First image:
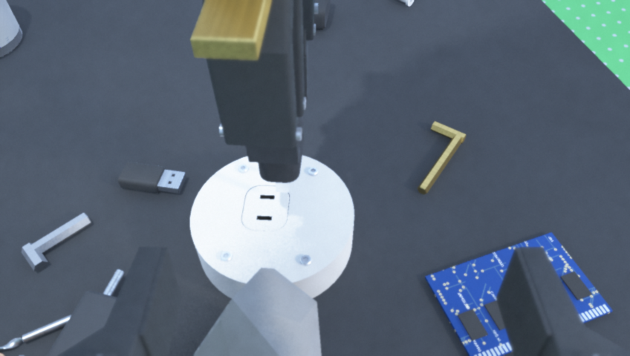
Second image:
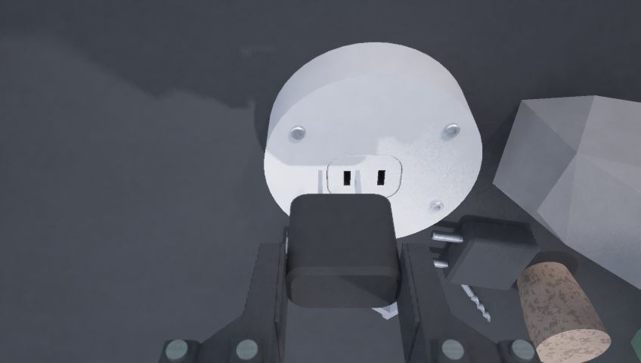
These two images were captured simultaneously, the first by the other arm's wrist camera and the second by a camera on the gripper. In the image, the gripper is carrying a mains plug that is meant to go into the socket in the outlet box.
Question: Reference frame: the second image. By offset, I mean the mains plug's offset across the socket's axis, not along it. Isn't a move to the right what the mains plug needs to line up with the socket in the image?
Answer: Yes
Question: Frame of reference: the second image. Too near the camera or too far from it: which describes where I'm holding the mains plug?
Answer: Too near the camera.
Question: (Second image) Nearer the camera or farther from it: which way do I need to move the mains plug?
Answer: Farther from it.
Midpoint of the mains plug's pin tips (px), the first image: [284, 181]
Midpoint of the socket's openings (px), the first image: [265, 207]
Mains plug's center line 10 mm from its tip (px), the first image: [283, 167]
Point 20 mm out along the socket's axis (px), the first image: [262, 181]
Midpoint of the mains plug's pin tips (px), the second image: [338, 176]
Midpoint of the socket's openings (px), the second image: [364, 178]
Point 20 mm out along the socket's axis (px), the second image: [368, 216]
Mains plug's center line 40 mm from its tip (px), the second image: [342, 269]
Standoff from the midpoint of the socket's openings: 9 mm
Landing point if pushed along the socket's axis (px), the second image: [337, 160]
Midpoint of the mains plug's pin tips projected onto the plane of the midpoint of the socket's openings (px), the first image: [285, 192]
